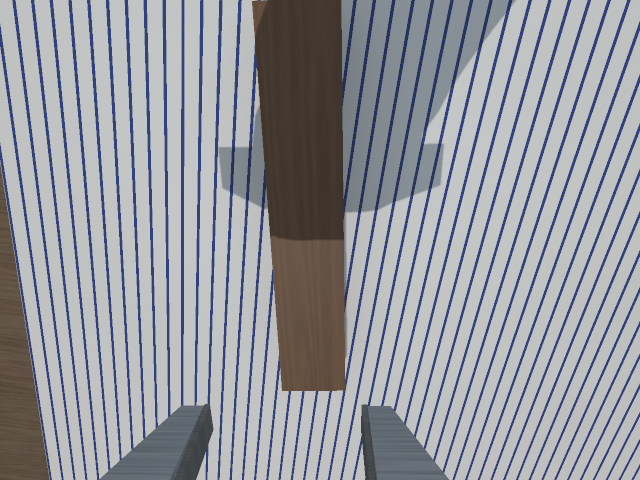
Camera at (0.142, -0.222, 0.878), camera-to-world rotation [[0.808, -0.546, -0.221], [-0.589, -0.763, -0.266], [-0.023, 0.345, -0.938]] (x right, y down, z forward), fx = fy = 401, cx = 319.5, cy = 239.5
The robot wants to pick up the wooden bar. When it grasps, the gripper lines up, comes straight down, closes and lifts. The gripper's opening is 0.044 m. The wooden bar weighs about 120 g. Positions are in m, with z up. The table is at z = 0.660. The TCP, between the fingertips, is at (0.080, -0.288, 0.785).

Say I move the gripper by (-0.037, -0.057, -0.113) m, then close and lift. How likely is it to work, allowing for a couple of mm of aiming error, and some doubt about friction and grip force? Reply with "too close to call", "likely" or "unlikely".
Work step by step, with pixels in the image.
Open fingertips: (278, 363) and (349, 363)
Their height above the table: 0.012 m
Way in: clear.
The fingers overlap it by 0.015 m from their tips.
Width at the pads: 0.037 m
Once gripped, the pads press on it head-on.
Weight: about 120 g
Center of mass: (307, 220), 0.093 m horizontally from the middle of where it's gripped
The pads can hold that.
Answer: likely
